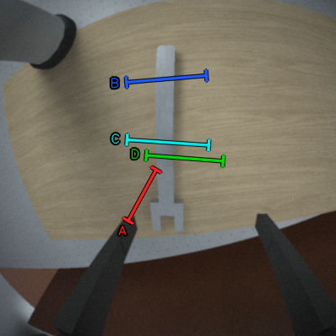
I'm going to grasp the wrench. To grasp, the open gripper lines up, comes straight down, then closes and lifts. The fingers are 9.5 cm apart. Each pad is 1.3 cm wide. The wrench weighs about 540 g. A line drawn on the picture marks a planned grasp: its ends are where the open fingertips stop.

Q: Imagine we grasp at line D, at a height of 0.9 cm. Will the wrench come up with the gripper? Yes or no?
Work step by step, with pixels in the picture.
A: Open fingertips: (146, 155) and (223, 161)
Way in: clear.
The fingers overlap it by 0.4 cm from their tips.
Width at the pads: 2.0 cm
Once gripped, the pads press on it head-on.
Weight: about 540 g
Center of mass: (165, 154), 0.2 cm horizontally from the middle of where it's gripped
The pads can hold that.
Answer: Yes
